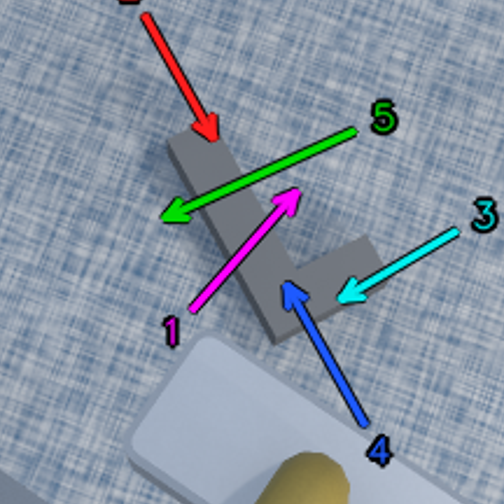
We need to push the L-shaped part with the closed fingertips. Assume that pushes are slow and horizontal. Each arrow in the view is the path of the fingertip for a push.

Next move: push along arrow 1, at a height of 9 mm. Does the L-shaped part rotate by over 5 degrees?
Yes
